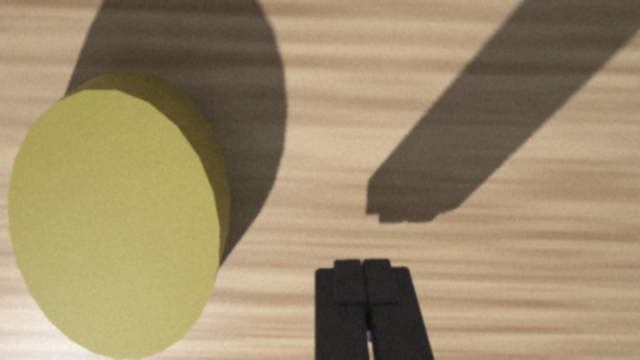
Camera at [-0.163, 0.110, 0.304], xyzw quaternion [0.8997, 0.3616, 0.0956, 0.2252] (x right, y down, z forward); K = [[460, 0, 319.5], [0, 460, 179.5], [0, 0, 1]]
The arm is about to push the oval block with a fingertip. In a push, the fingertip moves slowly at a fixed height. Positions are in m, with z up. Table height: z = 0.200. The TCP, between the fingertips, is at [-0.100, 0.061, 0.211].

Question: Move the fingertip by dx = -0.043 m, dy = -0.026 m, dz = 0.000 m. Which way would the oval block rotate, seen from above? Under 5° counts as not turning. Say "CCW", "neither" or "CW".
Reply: neither
